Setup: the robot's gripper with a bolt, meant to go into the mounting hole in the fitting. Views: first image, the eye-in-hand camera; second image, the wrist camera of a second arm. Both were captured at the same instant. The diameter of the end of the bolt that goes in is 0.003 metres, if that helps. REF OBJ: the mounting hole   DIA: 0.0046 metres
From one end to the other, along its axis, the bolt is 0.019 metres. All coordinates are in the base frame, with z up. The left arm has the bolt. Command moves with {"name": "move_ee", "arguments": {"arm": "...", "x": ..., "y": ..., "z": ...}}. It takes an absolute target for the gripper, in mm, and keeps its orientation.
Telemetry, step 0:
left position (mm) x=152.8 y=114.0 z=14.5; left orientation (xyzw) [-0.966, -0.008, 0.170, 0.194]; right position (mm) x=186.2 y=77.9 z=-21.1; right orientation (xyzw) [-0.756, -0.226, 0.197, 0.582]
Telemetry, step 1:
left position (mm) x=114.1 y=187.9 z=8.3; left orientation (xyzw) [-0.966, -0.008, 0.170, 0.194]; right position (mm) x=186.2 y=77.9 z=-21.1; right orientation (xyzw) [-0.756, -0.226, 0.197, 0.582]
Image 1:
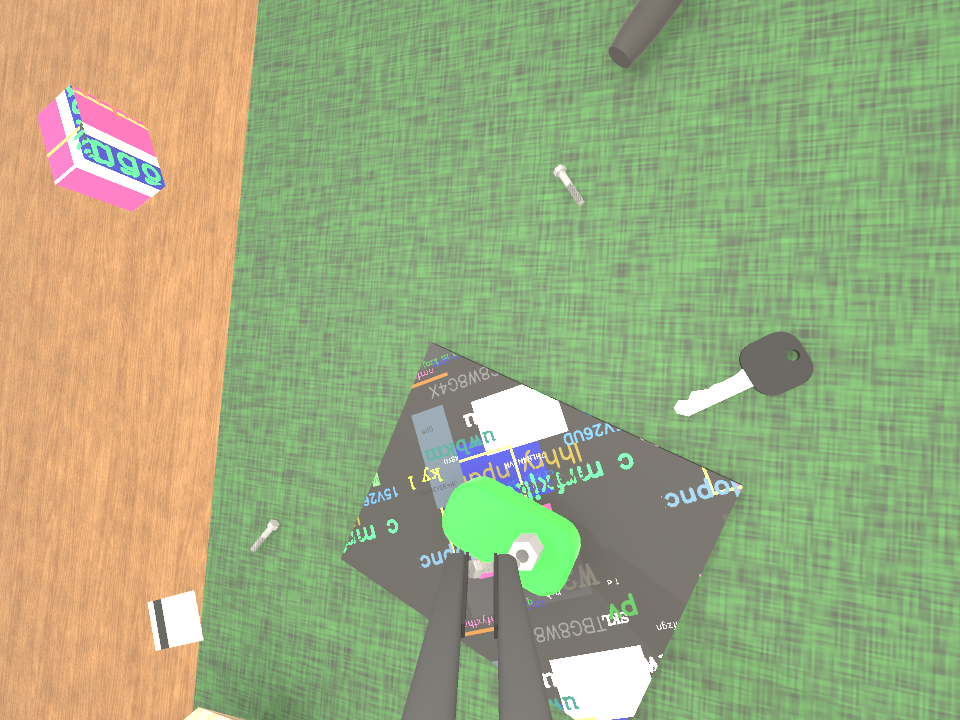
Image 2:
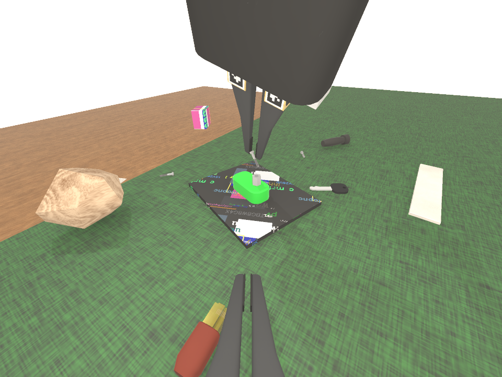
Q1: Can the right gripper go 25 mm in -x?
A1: {"name": "move_ee", "arguments": {"arm": "right", "x": 161.2, "y": 77.9, "z": -21.1}}
